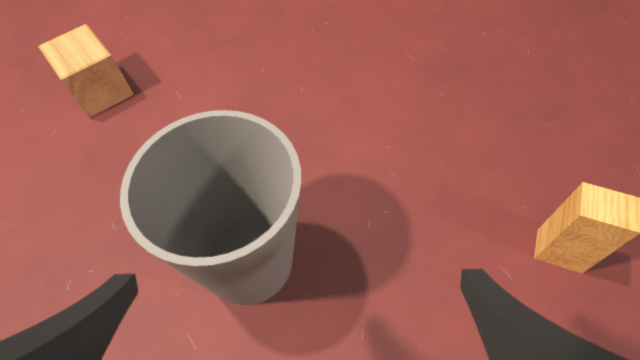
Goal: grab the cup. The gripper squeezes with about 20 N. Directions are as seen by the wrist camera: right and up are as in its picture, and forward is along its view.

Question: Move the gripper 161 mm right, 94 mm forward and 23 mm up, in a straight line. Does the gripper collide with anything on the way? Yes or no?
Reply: No

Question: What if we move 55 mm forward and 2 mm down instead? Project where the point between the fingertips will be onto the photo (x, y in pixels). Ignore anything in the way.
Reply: [304, 256]

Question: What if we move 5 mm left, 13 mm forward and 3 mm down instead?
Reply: [285, 281]
